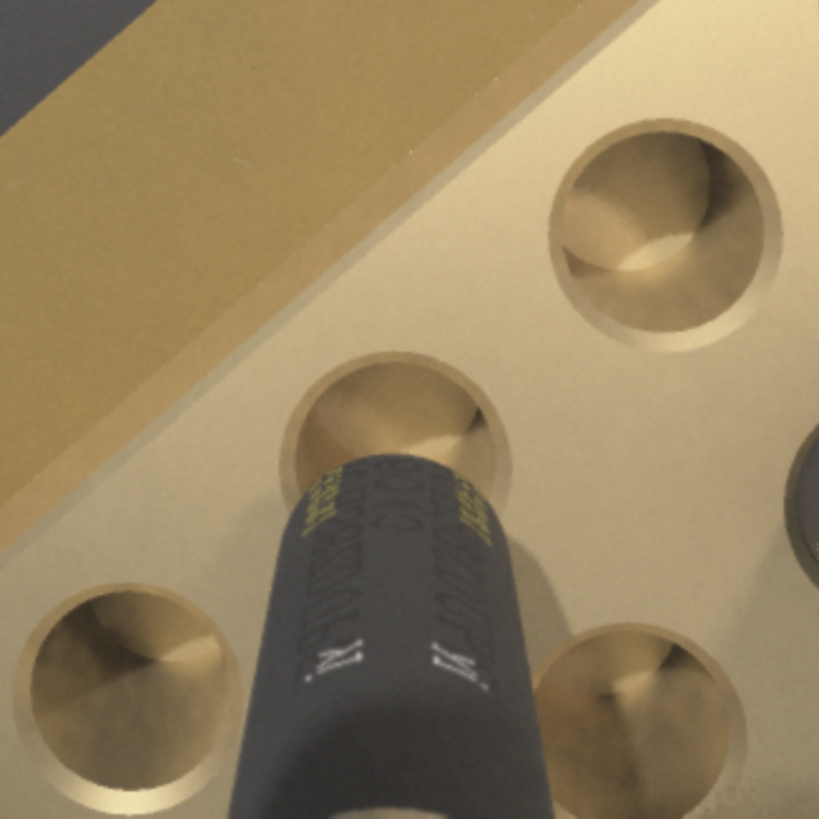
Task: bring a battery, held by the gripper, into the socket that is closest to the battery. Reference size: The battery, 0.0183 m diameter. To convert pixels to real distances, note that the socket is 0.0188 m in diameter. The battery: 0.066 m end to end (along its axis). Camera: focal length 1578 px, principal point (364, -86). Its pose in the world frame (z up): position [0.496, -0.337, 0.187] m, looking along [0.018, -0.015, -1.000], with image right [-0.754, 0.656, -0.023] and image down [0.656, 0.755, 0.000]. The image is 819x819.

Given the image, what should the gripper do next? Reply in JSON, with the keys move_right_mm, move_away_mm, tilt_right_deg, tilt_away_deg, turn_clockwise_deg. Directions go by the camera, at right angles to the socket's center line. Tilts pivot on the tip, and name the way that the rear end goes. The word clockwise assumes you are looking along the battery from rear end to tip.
{"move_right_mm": 0.0, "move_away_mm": 0.0, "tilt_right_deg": 0, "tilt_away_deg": 0, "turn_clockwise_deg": 0}
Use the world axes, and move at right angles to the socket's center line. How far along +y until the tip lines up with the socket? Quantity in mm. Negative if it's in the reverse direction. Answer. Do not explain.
0.0
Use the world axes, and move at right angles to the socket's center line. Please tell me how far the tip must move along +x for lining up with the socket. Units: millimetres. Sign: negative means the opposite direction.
0.0
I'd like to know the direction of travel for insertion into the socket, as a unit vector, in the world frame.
[0.00, 0.00, -1.00]
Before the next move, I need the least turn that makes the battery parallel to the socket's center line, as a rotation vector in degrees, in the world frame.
[0, 0, 0]
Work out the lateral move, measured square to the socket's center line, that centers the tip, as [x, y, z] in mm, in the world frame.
[0.0, 0.0, 0.0]
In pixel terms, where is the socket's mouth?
(395, 467)
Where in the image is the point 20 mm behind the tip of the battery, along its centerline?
(392, 694)
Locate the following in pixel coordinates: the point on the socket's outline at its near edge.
(396, 366)
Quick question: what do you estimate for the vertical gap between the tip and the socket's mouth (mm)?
22.4
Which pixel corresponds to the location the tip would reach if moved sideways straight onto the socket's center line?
(394, 568)
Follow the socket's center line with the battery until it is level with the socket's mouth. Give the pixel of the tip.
(395, 467)
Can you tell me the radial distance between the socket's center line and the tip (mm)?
0.0
